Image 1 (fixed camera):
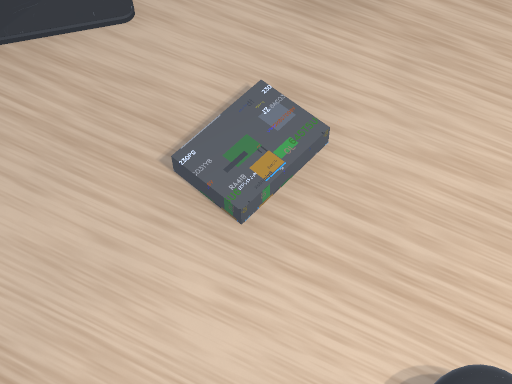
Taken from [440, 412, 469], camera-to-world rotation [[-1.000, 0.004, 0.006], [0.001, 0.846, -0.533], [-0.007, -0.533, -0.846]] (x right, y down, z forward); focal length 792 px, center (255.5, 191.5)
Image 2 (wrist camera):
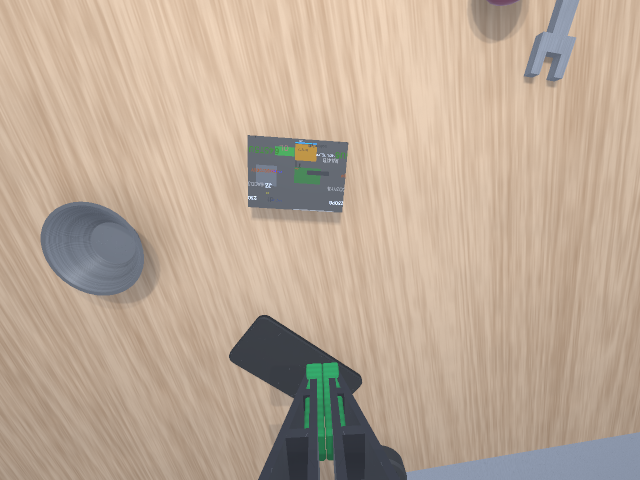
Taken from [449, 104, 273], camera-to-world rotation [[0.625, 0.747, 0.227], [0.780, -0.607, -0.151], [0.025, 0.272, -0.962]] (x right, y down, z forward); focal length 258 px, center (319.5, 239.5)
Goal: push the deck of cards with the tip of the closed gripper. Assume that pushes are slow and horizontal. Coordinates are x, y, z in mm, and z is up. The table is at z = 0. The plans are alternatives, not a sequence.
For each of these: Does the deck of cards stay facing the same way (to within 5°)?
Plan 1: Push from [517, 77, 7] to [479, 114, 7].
No.
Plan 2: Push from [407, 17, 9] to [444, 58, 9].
No.
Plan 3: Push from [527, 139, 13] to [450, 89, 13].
Yes.
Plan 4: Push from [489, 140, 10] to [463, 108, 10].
Yes.
